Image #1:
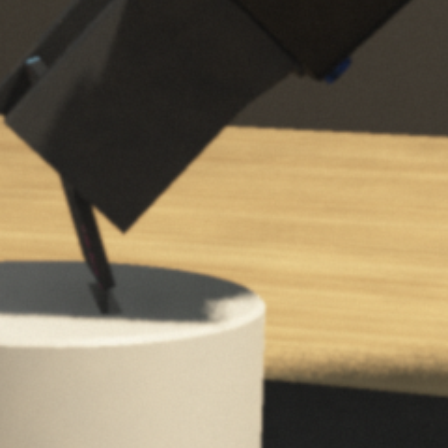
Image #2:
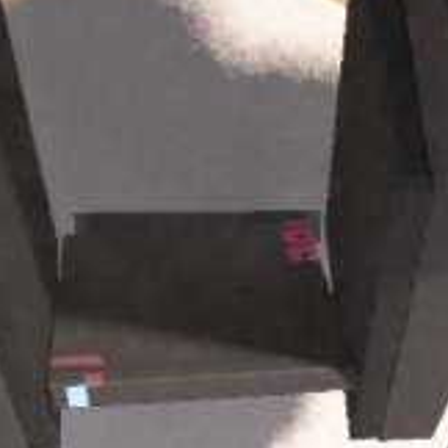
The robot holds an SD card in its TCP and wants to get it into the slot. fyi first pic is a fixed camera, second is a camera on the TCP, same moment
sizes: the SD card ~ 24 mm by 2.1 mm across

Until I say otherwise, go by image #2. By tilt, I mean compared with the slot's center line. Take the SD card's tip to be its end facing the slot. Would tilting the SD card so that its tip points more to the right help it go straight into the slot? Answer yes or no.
yes

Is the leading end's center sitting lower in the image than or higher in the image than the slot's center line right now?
lower

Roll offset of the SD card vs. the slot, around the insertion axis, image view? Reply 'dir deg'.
ccw 2

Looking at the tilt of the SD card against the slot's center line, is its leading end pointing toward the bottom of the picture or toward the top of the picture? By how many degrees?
up, 17°
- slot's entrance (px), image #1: (104, 298)
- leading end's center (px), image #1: (99, 273)
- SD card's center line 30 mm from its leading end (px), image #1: (42, 80)
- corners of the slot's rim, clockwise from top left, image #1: (87, 283), (108, 283), (123, 314), (101, 314)
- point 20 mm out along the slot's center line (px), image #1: (106, 165)
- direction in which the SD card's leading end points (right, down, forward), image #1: [0.28, 0.90, 0.34]
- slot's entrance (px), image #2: (198, 228)
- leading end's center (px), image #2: (185, 238)
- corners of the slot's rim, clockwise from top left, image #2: (73, 212), (320, 210), (320, 244), (76, 246)
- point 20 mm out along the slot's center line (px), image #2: (202, 240)
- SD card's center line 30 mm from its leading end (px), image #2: (204, 376)
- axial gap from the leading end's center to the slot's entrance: 3.6 mm
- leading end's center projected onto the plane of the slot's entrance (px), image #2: (185, 236)
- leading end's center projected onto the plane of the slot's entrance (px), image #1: (99, 296)

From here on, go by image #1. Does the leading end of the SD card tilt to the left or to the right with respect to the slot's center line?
right

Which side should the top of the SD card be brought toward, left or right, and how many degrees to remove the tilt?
Right, 17°
